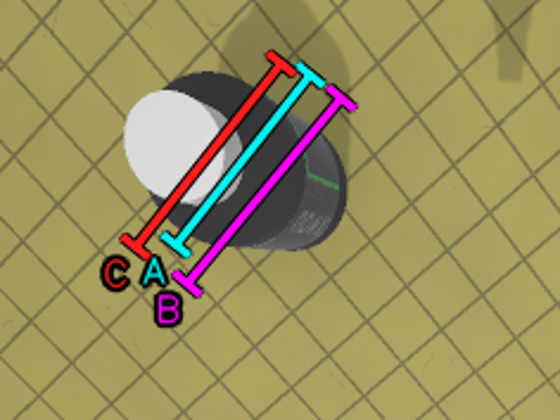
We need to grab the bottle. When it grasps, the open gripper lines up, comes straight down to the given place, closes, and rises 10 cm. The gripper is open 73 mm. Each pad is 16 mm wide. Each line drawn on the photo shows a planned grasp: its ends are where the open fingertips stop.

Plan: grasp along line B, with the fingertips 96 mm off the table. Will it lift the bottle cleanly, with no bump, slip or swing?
No
